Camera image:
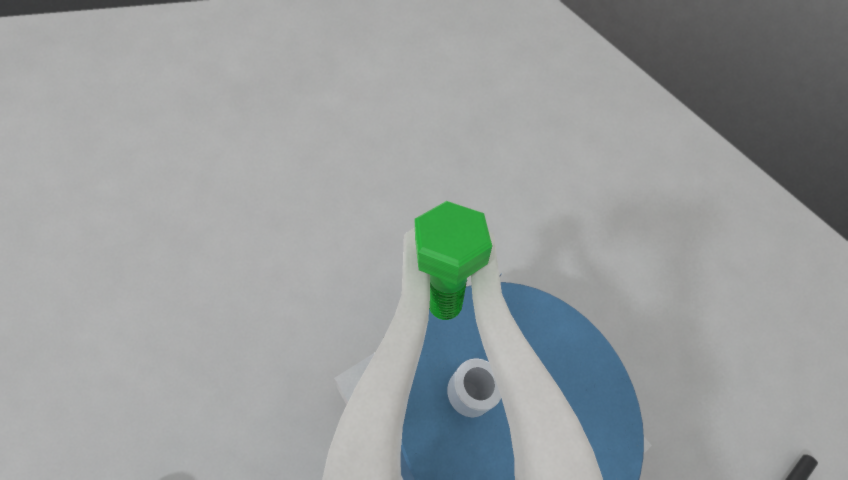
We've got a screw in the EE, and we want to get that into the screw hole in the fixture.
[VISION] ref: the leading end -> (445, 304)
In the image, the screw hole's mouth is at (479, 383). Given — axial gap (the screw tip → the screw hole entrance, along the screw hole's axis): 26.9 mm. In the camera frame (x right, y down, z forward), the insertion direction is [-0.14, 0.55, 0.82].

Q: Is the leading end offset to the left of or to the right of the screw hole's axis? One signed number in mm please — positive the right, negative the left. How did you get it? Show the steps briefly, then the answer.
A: Leading end at (445, 304), screw hole at (479, 383)
Gap along the axis ≈ 26.9 mm
Pushed straight in, it lands at (431, 337)
Its miss has a component of 46.3 px to the left
Scale that way ≈ 2.92 px/mm
Offset = 46.3 / 2.92 = 15.9 mm
=> -15.9
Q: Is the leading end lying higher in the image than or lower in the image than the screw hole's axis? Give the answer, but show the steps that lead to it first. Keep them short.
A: Leading end at (445, 304), screw hole at (479, 383)
Gap along the axis ≈ 26.9 mm
Pushed straight in, it lands at (431, 337)
Its miss has a component of 44.4 px toward the top of the picture
Scale that way ≈ 2.99 px/mm
Offset = 44.4 / 2.99 = 14.8 mm
=> Higher
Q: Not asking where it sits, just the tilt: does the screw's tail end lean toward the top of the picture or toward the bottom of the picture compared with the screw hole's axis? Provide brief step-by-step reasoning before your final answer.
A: Leading end at (445, 304)
30 mm back along its center line: (451, 244)
If it were straight, that would be at (469, 249)
The difference has a component of 4.2 px toward the top of the picture
At about 3.77 px/mm, that's 4.2 / 3.77 = 1.1 mm
Its tail end leans asin(1.1 / 30) = 2° that way, so its leading end points toward the bottom of the picture
=> Up
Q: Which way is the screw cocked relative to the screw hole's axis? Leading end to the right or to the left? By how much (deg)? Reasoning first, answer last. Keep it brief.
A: Leading end at (445, 304)
30 mm back along its center line: (451, 244)
If it were straight, that would be at (469, 249)
The difference has a component of 17.9 px to the left
At about 4.39 px/mm, that's 17.9 / 4.39 = 4.1 mm
Its tail end leans asin(4.1 / 30) = 8° that way, so its leading end points to the right
=> 8° right
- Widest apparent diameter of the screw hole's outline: 34 px
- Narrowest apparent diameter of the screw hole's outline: 30 px
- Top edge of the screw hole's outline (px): (478, 367)
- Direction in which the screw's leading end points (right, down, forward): [0.00, 0.59, 0.81]
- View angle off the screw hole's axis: 20°
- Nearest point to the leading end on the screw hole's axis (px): (504, 359)
